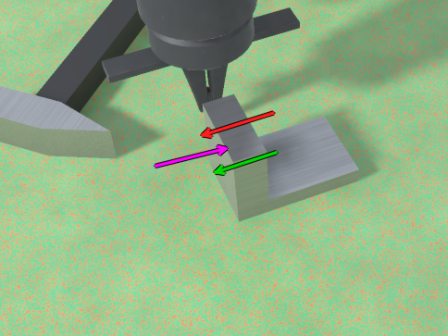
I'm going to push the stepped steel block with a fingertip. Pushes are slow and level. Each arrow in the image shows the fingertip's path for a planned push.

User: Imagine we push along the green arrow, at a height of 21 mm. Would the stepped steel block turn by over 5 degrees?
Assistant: No.
